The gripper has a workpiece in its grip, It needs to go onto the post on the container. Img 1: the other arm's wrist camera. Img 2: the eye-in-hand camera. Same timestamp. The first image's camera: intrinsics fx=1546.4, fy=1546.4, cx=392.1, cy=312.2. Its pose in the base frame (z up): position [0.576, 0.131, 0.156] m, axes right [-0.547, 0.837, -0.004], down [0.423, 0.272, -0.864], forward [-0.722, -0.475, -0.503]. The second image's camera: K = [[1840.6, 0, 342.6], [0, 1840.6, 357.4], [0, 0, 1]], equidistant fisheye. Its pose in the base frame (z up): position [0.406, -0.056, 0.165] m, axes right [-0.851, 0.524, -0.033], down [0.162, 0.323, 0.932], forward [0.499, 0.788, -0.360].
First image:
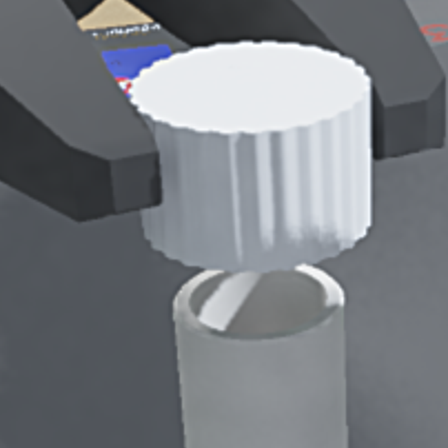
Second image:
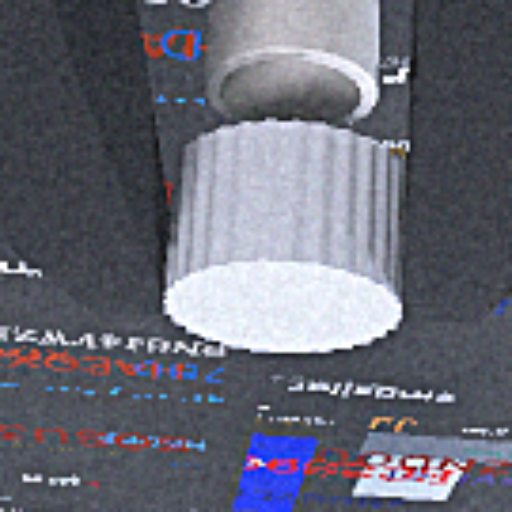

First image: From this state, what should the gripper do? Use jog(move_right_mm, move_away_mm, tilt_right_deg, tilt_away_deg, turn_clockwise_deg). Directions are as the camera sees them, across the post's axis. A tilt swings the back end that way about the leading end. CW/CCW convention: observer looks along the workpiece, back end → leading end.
jog(-0.3, -0.1, 0, 0, 0)

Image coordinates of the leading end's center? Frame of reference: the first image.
[257, 218]

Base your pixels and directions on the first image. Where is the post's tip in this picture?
[258, 298]

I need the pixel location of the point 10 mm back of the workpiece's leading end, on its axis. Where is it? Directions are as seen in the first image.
[251, 109]

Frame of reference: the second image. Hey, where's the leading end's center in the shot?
[289, 175]

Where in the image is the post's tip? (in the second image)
[290, 94]

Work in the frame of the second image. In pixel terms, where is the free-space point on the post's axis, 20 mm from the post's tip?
[279, 311]

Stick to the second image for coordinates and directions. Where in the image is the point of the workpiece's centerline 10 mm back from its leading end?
[283, 285]

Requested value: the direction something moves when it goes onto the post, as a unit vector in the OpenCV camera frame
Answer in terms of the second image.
[0.03, -0.93, 0.36]

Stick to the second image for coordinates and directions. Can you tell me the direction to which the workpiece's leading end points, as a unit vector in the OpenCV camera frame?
[0.03, -0.93, 0.36]

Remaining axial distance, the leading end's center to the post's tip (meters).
0.0077 m

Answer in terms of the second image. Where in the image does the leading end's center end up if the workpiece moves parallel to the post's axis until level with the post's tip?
[293, 94]

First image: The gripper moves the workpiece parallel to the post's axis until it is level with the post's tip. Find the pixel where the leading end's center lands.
[261, 297]
